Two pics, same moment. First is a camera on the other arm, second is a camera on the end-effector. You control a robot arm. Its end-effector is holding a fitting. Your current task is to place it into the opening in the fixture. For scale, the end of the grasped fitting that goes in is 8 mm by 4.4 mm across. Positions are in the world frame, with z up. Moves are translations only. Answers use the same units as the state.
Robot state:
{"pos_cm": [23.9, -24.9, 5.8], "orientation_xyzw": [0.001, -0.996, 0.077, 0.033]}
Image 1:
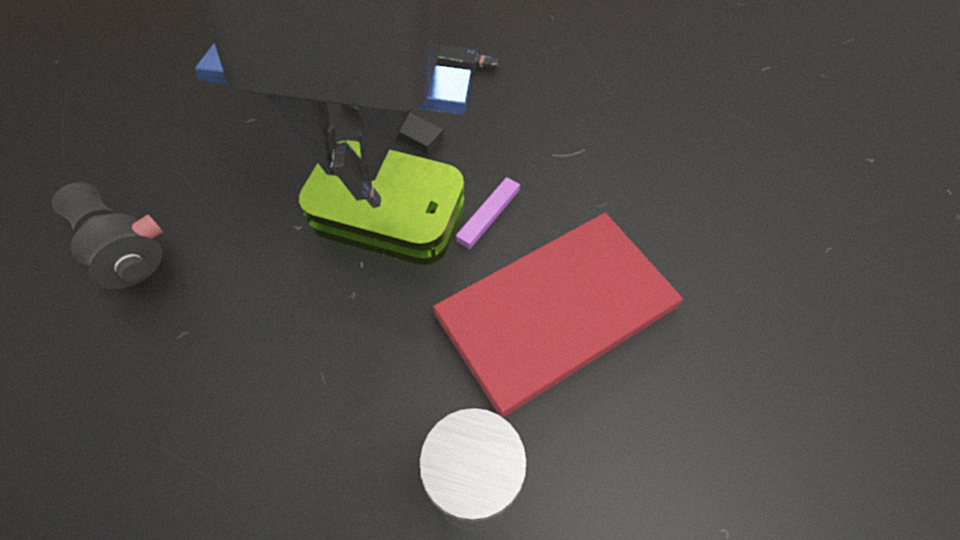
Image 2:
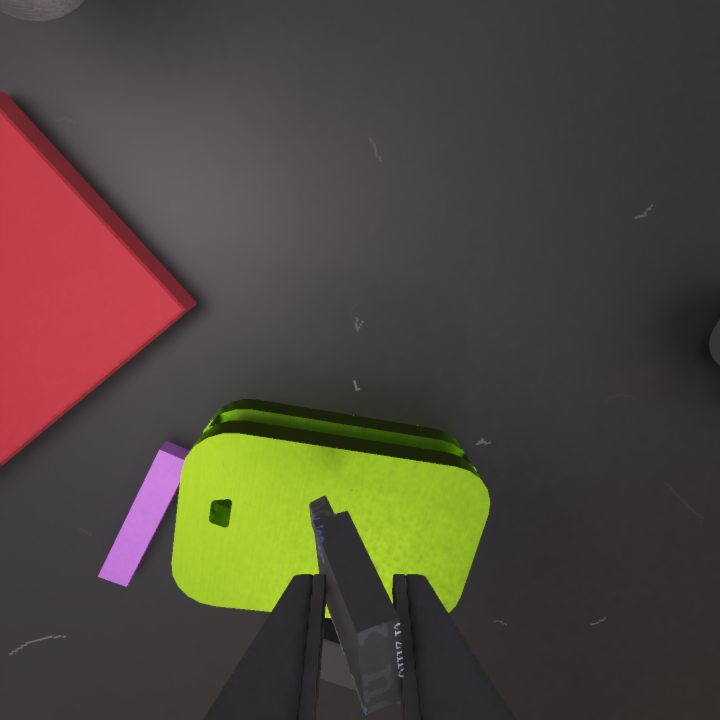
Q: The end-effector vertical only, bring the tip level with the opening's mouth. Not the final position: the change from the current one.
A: [0.0, 0.0, -1.1]
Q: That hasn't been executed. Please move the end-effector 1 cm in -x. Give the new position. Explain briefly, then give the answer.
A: Now at [23.9, -24.9, 5.8]
Move by [-1.0, 0.0, 0.0]
x: 23.9 - 1.0 = 22.9
y: -24.9 + 0.0 = -24.9
z: 5.8 + 0.0 = 5.8
Final answer: [22.9, -24.9, 5.8]
